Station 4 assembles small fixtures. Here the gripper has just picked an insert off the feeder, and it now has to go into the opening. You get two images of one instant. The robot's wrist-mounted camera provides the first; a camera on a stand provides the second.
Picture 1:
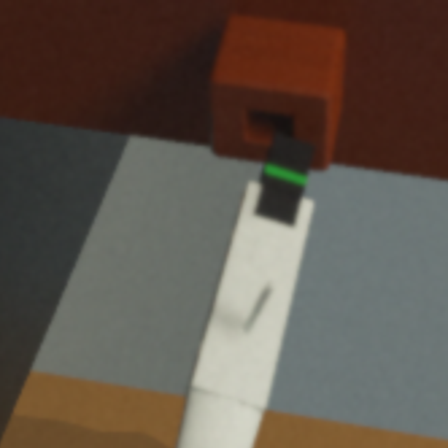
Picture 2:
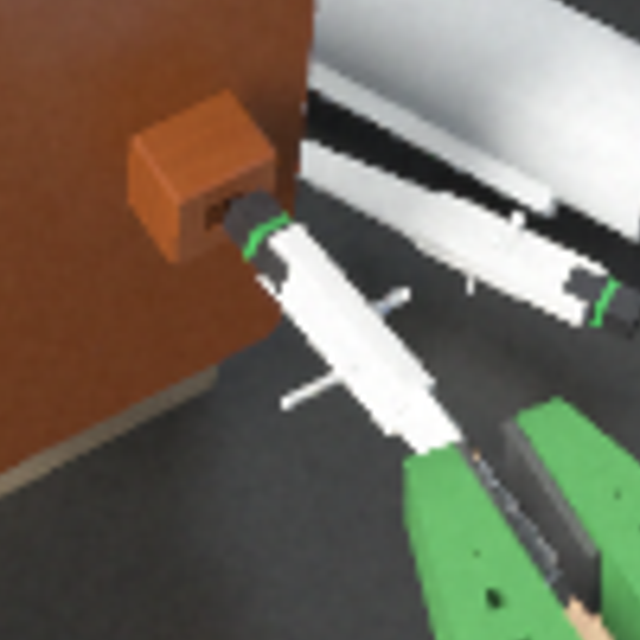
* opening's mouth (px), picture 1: (268, 128)
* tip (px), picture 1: (290, 148)
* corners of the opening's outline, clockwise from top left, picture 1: (245, 109), (292, 115), (292, 146), (245, 140)
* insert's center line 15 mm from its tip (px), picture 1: (250, 303)
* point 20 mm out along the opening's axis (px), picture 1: (222, 324)
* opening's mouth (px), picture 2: (226, 211)
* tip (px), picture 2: (241, 206)
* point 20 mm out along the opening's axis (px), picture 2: (348, 387)
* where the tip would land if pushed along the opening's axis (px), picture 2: (233, 194)
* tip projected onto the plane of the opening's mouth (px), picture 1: (293, 136)

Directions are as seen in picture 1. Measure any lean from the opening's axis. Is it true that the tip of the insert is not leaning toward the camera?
No

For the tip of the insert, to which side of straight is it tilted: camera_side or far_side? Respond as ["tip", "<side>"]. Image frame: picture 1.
["tip", "camera_side"]

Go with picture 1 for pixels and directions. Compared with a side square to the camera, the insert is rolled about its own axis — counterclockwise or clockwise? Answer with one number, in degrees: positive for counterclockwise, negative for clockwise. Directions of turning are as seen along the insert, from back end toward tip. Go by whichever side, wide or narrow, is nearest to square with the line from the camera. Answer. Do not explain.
-6.0

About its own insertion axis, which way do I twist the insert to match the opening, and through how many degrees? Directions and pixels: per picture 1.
Counterclockwise, through 14.5 degrees.

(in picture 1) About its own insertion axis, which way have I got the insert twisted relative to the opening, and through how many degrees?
Clockwise, through 14.5 degrees.
